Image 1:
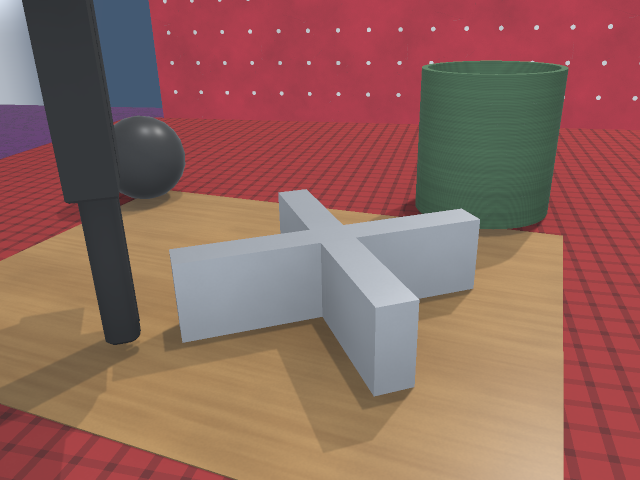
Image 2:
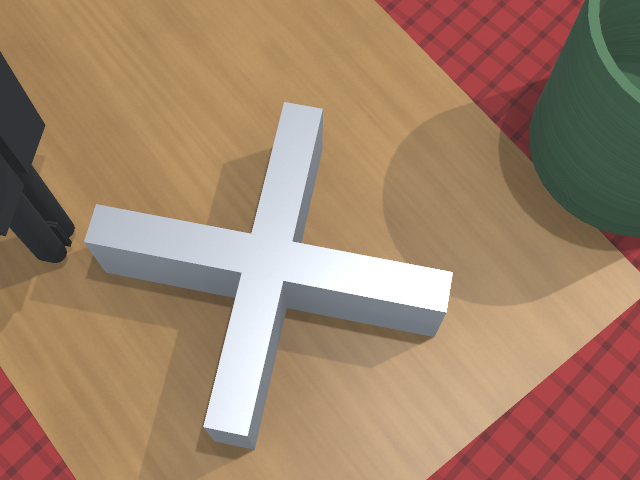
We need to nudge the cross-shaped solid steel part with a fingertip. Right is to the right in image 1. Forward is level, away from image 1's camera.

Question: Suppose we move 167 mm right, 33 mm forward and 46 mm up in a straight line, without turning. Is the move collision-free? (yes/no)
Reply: no
